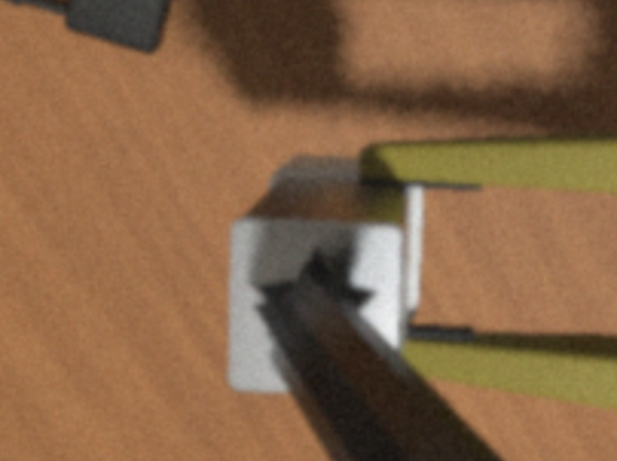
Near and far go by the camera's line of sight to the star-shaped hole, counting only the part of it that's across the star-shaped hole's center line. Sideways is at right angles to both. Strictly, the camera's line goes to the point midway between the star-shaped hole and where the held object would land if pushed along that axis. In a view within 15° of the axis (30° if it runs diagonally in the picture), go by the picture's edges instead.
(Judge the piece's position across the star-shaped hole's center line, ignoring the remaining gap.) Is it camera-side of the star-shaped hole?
No.
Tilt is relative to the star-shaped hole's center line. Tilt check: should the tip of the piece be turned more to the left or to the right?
right
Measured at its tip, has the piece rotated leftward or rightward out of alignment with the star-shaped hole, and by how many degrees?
Leftward, 19°
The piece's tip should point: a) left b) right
b
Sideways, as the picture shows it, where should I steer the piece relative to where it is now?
Further right
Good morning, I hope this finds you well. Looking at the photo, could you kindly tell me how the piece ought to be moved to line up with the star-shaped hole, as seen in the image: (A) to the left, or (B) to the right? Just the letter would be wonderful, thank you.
B
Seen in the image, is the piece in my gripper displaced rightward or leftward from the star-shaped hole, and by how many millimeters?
Leftward, 1.5 mm
